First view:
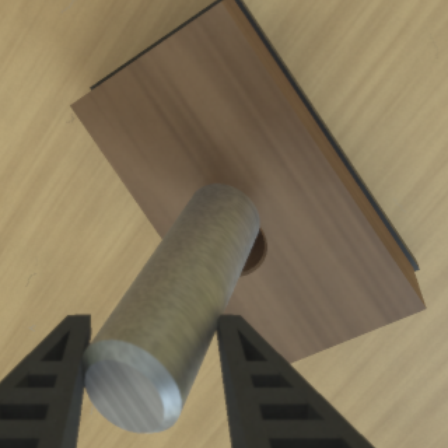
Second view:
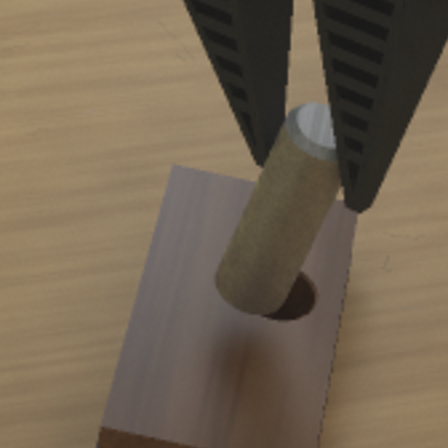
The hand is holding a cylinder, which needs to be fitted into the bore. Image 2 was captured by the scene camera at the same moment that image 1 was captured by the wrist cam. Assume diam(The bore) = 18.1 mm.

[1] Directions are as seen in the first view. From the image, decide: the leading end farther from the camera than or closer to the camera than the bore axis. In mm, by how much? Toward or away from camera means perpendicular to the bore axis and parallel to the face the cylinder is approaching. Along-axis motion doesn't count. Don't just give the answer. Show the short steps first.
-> The first view: leading end at [225, 212], bore at [229, 243]
The second view: leading end at [247, 291], bore at [279, 291]
Let g be the gap along the axis, d the offset away from the first view's camera, and s the offset to the right in the first view
s ≈ -3.1 mm
In the first view it looks -6.7 mm out along the axis: 0.5 g + 0.87 d + 0.02 s = -6.7
In the second view it looks -1.5 mm out along the axis: 0.7 g + 0.48 d + 0.53 s = -1.5
Solving: g = 9.0 mm, d = -12.8 mm
Answer: closer, 12.8 mm

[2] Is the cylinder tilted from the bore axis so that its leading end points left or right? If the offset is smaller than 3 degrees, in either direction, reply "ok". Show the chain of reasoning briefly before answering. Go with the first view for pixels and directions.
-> Leading end at [225, 212]
50 mm back along its center line: [142, 362]
If it were straight, that would be at [182, 349]
The difference has a component of 35.7 px left
At about 6.18 px/mm, that's 35.7 / 6.18 = 5.8 mm
Its back end leans asin(5.8 / 50) = 7° that way, so its leading end points right
Answer: right

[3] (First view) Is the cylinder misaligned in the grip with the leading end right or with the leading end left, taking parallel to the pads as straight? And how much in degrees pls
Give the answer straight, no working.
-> right, 23 degrees

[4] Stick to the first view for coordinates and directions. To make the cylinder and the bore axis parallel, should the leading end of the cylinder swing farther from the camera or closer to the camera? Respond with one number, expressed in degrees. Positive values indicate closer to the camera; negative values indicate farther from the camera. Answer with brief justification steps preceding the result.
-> Leading end at [225, 212]
50 mm back along its center line: [142, 362]
If it were straight, that would be at [182, 349]
The difference has a component of 30.5 px farther from the camera
At about 5.05 px/mm, that's 30.5 / 5.05 = 6.0 mm
Its back end leans asin(6.0 / 50) = 7° that way, so its leading end points closer to the camera
Answer: -7
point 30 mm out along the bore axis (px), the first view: [211, 312]
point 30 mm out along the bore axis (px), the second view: [298, 204]
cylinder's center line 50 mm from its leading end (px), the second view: [315, 148]
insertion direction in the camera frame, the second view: [-0.13, 0.70, 0.70]
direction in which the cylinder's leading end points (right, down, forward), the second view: [-0.30, 0.65, 0.70]
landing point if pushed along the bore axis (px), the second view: [242, 316]
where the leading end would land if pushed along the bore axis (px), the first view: [230, 197]

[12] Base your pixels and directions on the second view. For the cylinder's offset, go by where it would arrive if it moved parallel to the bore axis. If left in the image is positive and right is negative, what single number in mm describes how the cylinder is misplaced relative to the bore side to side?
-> +7.4 mm

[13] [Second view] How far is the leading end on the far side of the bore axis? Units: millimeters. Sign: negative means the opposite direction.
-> -10.8

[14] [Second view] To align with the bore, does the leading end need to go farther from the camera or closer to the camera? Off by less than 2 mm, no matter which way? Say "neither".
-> farther
